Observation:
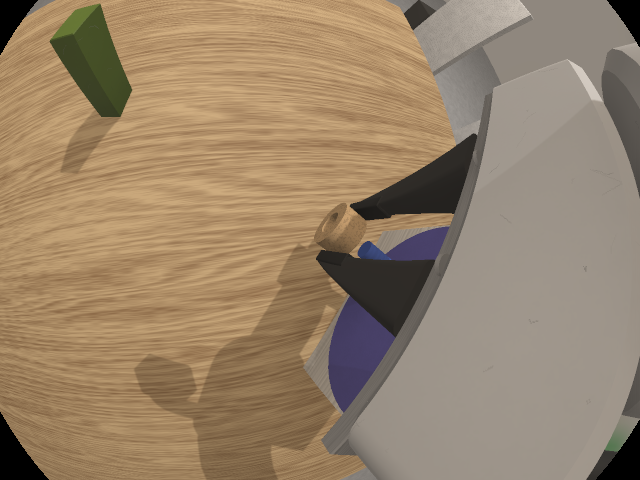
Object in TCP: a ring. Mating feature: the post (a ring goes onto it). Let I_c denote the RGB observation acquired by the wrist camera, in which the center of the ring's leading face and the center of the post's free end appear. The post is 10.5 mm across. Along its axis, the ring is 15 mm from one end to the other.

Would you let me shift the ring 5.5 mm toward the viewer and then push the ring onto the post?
Yes. It's already straight, so go ahead.
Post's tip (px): (364, 248)
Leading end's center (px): (349, 238)
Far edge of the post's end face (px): (360, 246)
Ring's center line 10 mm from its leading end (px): (336, 227)
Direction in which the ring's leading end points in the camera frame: [0.76, 0.58, 0.30]
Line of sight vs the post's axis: 62 deg
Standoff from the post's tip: 8.5 mm
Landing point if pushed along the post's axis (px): (360, 246)
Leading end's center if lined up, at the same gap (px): (353, 240)
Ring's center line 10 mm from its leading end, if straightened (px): (336, 227)
